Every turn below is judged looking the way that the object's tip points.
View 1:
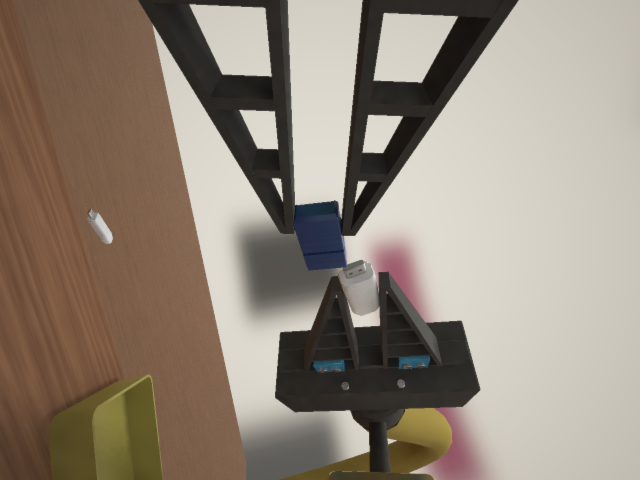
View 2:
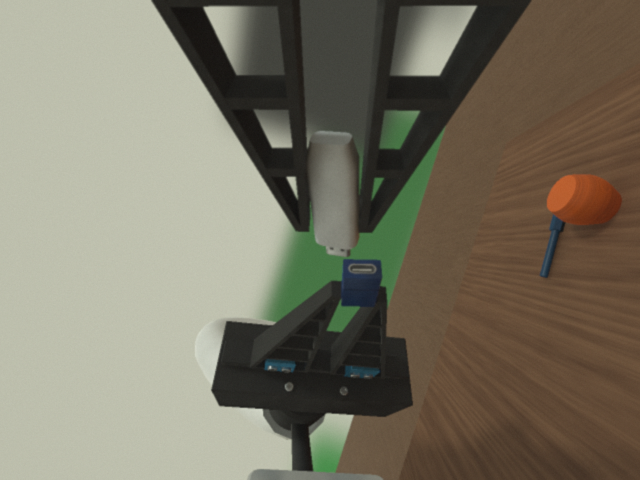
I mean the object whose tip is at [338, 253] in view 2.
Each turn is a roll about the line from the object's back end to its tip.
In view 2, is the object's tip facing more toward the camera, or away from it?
Away
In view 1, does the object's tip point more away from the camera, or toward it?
Toward
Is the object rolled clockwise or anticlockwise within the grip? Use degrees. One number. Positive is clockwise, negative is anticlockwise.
14
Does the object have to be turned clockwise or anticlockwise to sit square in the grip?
Anticlockwise
